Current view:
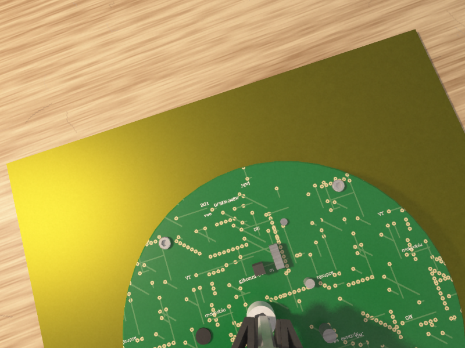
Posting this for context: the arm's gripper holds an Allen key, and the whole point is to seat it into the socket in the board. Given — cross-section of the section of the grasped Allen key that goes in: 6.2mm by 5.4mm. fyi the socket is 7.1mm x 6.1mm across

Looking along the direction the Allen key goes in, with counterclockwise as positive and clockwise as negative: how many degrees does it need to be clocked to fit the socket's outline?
21°
